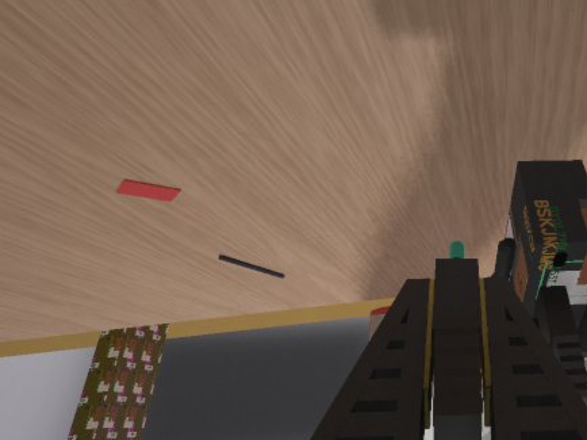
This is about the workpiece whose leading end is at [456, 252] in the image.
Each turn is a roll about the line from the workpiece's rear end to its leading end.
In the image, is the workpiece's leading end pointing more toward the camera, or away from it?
Away
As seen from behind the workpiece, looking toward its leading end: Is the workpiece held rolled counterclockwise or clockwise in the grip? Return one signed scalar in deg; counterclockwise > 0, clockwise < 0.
0
